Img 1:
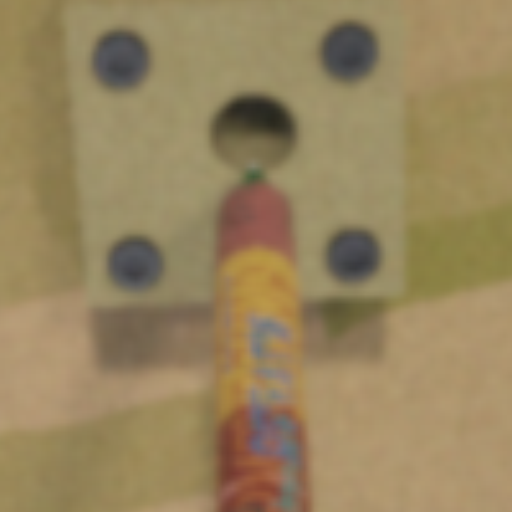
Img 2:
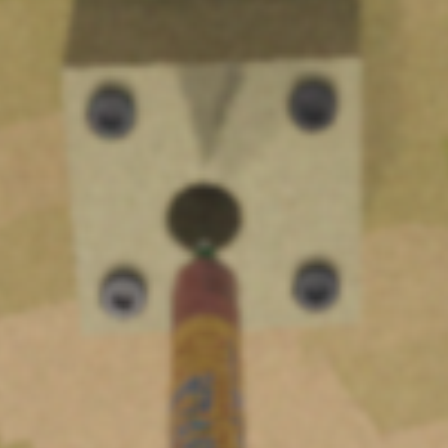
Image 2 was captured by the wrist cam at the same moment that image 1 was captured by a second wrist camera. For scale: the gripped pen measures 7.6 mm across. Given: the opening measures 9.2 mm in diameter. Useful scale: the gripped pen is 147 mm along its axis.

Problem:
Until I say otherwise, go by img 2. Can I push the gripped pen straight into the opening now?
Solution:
Yes. It's lined up and straight, so guide it straight in.
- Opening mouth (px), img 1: (253, 136)
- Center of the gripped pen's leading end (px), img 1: (253, 166)
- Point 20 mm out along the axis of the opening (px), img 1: (255, 219)
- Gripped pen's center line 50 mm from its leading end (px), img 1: (260, 418)
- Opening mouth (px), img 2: (204, 218)
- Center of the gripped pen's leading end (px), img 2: (205, 243)
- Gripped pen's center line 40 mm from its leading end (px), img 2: (206, 412)
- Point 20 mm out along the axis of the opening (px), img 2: (205, 292)
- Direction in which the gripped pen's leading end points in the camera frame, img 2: [-0.02, -0.47, 0.88]
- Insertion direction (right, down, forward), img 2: [-0.02, -0.47, 0.88]
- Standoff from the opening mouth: 7.3 mm
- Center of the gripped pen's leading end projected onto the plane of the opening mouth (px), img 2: (204, 217)
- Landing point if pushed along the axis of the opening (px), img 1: (252, 137)
